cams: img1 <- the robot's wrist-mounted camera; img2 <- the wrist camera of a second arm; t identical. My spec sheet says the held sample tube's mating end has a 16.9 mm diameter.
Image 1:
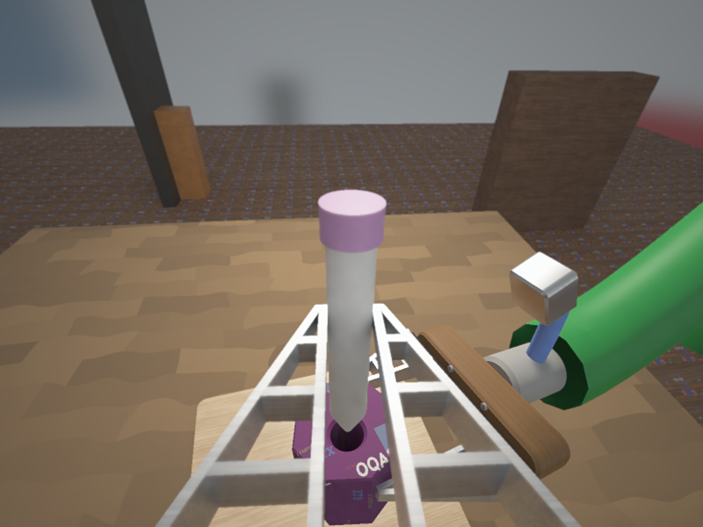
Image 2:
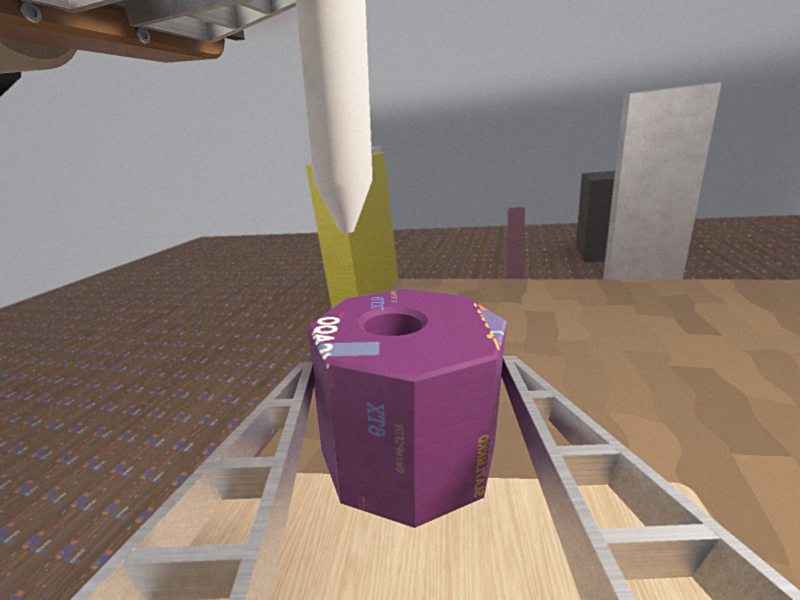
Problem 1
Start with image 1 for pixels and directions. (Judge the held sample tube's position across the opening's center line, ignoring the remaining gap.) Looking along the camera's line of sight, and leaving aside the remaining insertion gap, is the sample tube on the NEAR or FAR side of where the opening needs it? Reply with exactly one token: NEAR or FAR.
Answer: NEAR
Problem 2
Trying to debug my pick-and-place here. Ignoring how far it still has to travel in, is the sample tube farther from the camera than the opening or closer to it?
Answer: Closer
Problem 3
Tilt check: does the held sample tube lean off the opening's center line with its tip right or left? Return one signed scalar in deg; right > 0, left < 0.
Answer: -3
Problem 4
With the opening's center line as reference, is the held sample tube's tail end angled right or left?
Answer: Right
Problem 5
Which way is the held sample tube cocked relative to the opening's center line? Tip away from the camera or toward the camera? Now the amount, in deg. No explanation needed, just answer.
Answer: 1° toward
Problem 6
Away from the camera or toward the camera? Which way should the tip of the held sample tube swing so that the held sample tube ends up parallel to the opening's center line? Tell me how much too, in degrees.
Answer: 1° away
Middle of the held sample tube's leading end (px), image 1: (347, 427)
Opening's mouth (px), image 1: (346, 432)
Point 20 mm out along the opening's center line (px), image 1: (345, 411)
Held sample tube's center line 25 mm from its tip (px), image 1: (348, 393)
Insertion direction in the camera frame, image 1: [0.03, 0.84, 0.54]
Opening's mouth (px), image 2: (392, 320)
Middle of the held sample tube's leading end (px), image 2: (346, 231)
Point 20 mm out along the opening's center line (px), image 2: (391, 261)
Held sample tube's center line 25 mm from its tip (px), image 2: (340, 143)
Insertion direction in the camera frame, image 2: [0.01, 0.93, 0.37]
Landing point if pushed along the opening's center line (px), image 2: (352, 315)
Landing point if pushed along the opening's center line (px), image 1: (349, 458)
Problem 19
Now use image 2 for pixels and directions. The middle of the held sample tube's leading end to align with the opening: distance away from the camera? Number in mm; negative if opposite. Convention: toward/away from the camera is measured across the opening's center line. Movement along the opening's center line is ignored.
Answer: -5
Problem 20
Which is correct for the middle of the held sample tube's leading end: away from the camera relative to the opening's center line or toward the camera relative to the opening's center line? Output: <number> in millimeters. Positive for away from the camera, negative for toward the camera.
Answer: 5
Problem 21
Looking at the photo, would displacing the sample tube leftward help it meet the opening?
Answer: No
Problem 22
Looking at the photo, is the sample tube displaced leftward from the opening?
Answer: Yes
